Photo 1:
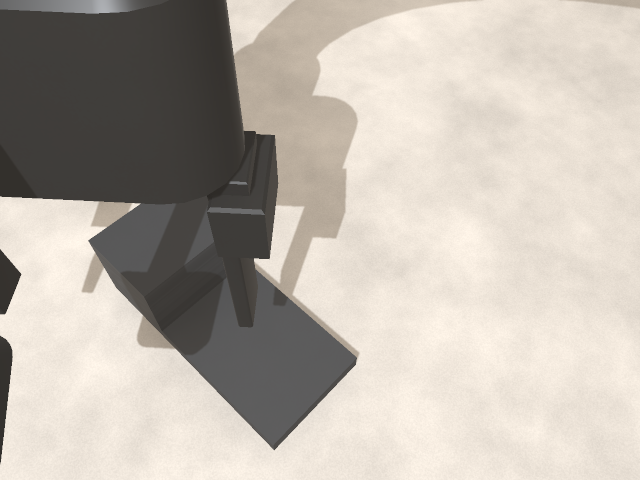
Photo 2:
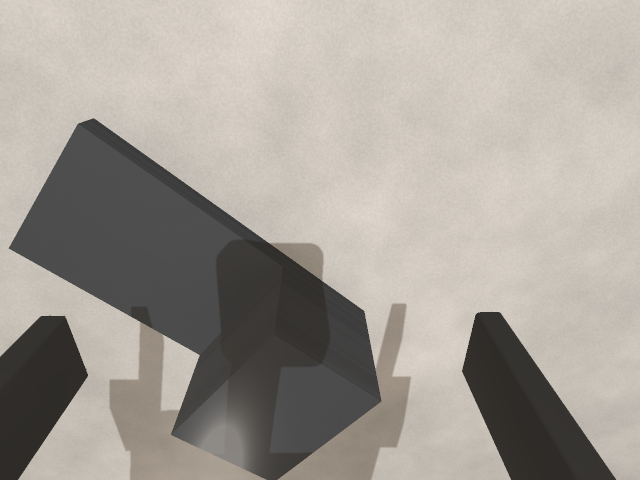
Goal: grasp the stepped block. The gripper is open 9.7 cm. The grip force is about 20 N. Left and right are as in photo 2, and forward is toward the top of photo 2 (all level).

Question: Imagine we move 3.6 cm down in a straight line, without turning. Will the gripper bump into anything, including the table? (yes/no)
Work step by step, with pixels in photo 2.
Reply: Path of the gripper's tip: [275, 341] to [284, 267]
Height above the table: 6.0 cm to 2.4 cm
Nothing is in the way.
Answer: no
